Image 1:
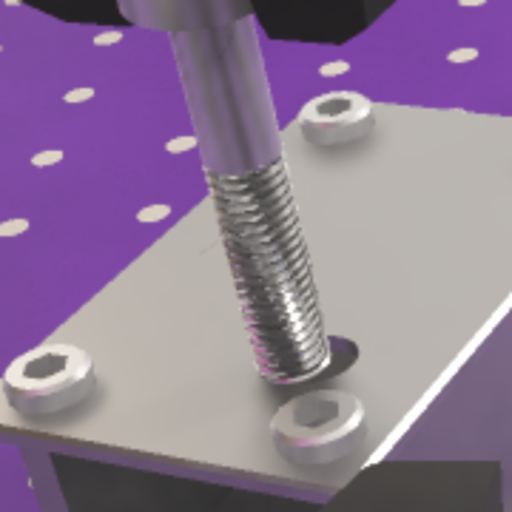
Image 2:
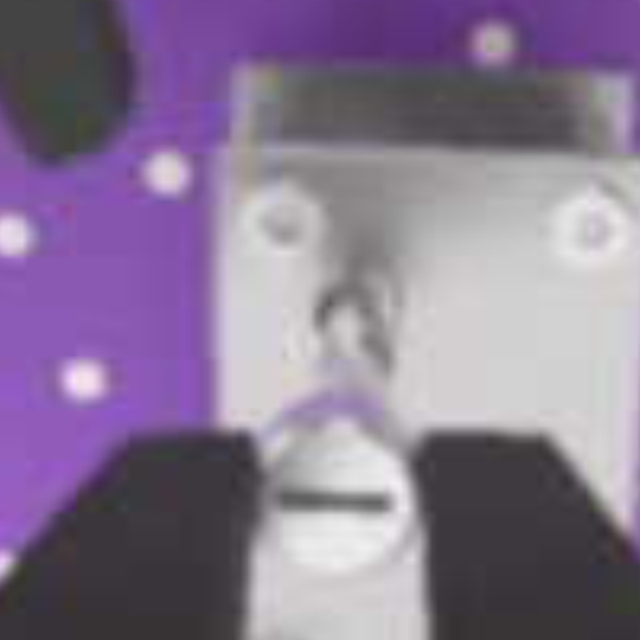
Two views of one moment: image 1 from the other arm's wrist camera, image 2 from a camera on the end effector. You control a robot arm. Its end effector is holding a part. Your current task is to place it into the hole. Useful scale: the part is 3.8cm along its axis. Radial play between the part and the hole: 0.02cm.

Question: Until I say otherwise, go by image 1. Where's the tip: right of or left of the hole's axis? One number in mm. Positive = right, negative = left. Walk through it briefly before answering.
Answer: Tip at x=294, y=361, hole at x=318, y=358
Gap along the axis ≈ 0.3 mm
Pushed straight in, it lands at x=295, y=365
Its miss has a component of 24.4 px left
Scale that way ≈ 13.1 px/mm
Offset = 24.4 / 13.1 = 1.9 mm
Answer: -1.9
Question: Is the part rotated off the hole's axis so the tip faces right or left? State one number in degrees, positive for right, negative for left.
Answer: 0
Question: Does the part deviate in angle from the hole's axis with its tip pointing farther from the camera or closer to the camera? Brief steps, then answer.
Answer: Tip at x=294, y=361
30 mm back along its center line: x=210, y=24
If it were straight, that would be at x=203, y=12
The difference has a component of 12.5 px closer to the camera
At about 5.7 px/mm, that's 12.5 / 5.7 = 2.2 mm
Its rear end leans asin(2.2 / 30) = 4° that way, so its tip points farther from the camera
Answer: Farther
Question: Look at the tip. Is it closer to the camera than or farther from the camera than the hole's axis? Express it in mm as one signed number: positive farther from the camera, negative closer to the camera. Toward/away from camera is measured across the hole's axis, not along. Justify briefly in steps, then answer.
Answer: Image 1: tip at x=294, y=361, hole at x=318, y=358
Image 2: tip at x=369, y=304, hole at x=352, y=316
Let g be the gap along the axis, d the offset away from image 1's camera, and s the offset to the right in image 1
s ≈ -1.9 mm
In image 1 it looks 0.2 mm out along the axis: 0.85 g + 0.53 d = 0.2
In image 2 it looks 1.4 mm across the axis (right is positive): 0.65 d - 0.76 s = 1.4
Solving: g = 0.3 mm, d = -0.1 mm
Answer: -0.1
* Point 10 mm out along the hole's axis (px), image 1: x=291, y=250
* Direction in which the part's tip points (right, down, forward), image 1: [0.07, 0.80, 0.59]
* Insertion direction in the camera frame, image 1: [0.10, 0.84, 0.53]
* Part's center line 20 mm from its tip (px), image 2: x=352, y=397
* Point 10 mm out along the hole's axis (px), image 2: x=350, y=367
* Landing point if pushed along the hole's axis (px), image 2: x=369, y=302
